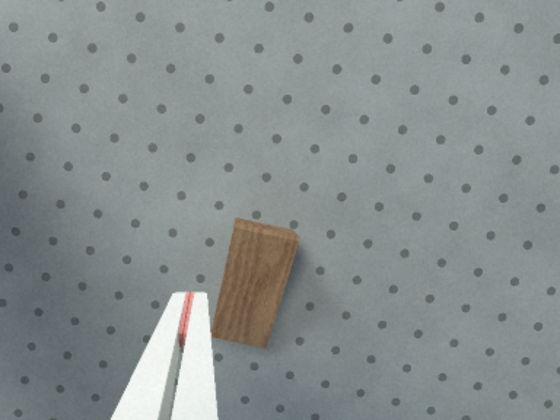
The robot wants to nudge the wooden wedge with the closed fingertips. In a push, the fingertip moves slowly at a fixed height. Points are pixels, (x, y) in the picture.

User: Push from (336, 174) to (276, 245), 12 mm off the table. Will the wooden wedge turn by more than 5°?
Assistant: No
